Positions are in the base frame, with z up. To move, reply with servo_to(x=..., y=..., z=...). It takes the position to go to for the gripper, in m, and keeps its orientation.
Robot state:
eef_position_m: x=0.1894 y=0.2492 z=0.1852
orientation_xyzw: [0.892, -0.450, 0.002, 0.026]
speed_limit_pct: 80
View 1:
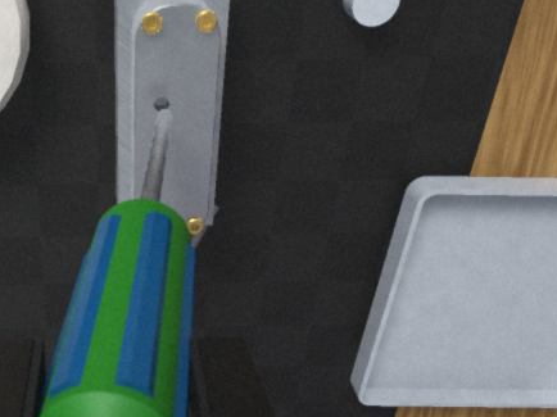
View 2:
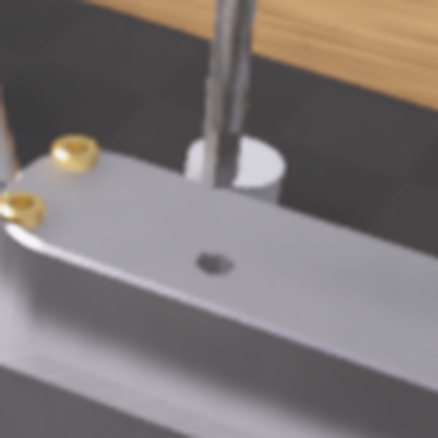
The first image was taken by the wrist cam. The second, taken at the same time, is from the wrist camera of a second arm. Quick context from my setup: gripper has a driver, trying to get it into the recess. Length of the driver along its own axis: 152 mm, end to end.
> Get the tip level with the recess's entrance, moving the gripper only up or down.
servo_to(x=0.1894, y=0.2492, z=0.1717)
